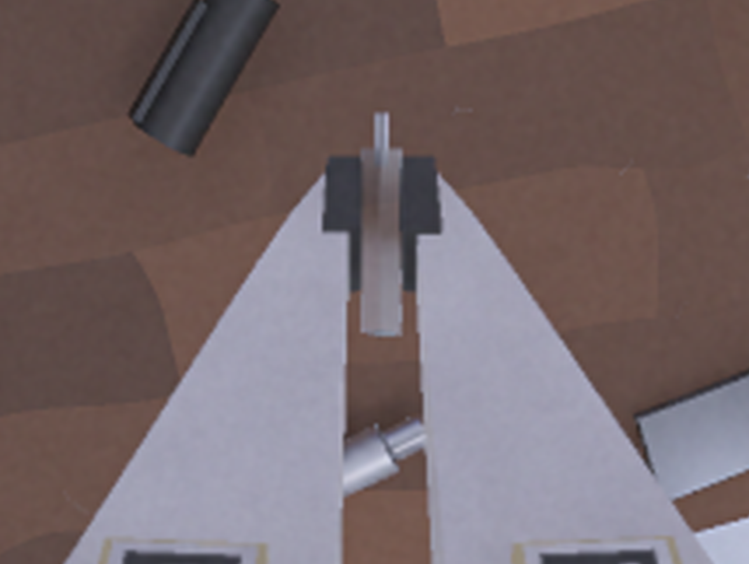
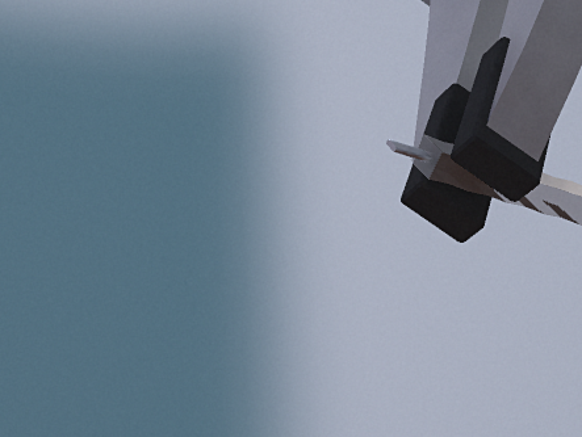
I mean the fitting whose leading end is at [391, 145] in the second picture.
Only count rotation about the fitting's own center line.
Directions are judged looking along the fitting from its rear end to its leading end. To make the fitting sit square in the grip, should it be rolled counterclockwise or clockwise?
counterclockwise
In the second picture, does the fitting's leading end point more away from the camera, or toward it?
toward
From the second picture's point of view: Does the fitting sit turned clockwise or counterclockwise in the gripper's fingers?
counterclockwise
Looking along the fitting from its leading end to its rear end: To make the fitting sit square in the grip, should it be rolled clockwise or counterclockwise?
clockwise
